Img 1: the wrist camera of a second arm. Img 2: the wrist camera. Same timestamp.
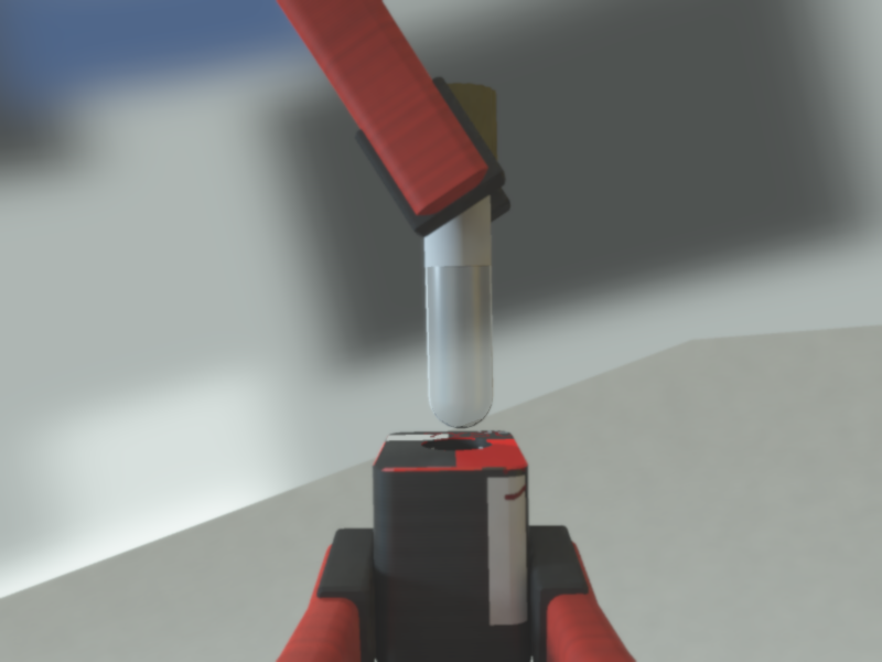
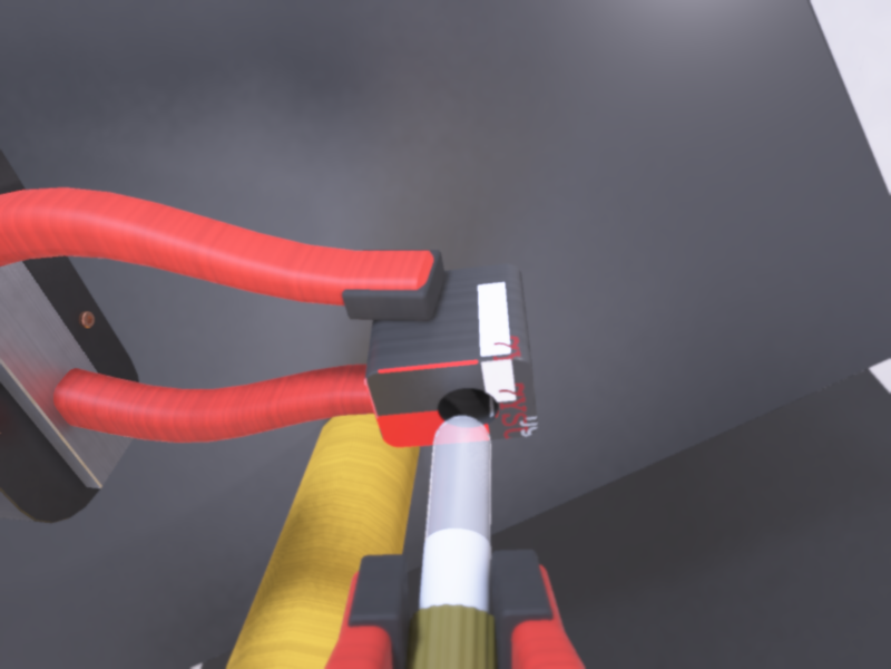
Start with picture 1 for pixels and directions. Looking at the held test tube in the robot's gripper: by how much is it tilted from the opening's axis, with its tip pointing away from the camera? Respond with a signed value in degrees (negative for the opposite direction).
2.6
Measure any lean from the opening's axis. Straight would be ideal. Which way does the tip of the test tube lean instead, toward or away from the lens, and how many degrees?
Away from the lens, 2.6°
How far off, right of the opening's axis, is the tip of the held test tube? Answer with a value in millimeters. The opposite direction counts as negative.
1
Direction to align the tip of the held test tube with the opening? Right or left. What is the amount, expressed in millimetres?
1 mm left
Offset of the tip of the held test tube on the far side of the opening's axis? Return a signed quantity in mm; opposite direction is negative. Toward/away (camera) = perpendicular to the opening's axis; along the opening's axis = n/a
-1
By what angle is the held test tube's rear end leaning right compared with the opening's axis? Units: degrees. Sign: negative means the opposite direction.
-0.2
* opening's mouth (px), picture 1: (457, 443)
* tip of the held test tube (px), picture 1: (461, 427)
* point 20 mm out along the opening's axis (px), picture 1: (455, 328)
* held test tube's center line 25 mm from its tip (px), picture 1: (458, 281)
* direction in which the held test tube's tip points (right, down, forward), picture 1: [0.02, 1.00, 0.07]
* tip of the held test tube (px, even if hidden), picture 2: (463, 423)
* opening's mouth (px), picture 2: (468, 409)
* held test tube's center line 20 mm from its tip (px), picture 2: (459, 509)
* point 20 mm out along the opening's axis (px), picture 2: (469, 492)
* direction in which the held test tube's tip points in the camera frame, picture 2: [0.05, -0.67, 0.74]
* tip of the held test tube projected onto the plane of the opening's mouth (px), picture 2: (463, 412)
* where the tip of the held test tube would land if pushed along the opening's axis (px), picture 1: (461, 444)
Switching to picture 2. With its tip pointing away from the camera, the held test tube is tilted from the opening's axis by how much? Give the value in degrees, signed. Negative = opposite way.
-0.1
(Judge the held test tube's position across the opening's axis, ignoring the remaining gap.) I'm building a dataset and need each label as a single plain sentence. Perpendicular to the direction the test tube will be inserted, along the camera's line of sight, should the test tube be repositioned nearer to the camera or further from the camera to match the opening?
It should be repositioned nearer to the camera.
